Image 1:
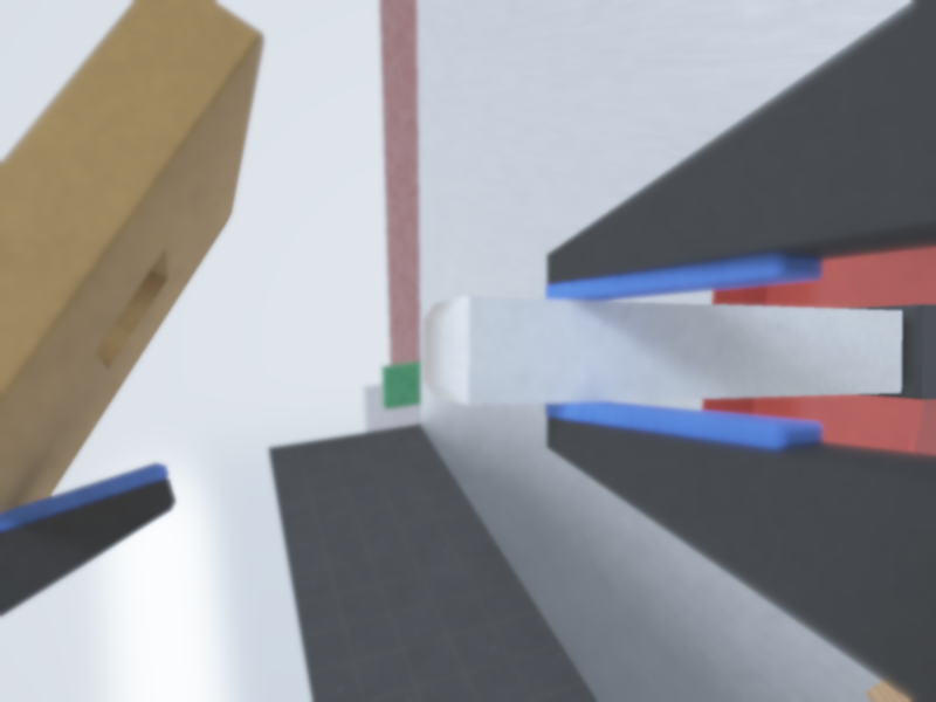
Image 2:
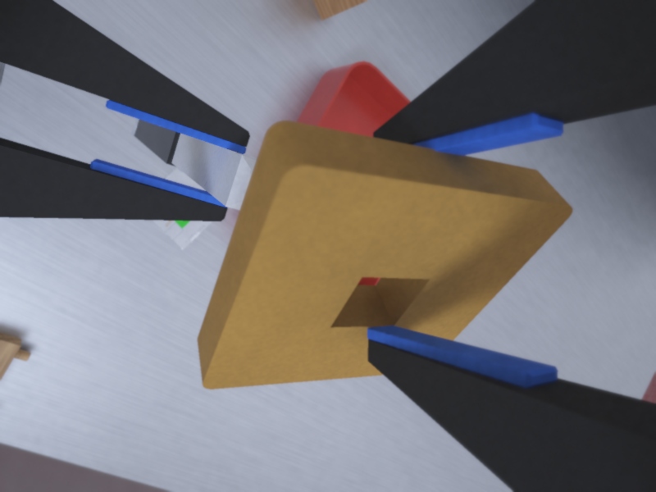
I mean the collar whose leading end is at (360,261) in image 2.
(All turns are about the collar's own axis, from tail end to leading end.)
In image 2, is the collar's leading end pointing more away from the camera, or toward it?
Away

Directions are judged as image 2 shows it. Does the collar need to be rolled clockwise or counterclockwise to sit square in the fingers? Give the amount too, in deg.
3.1 deg counterclockwise
